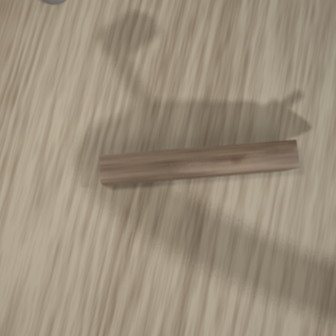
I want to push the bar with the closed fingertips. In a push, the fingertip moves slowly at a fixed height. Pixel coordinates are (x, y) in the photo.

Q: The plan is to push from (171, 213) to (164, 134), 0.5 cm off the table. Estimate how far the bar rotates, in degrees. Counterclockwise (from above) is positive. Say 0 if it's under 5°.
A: -35
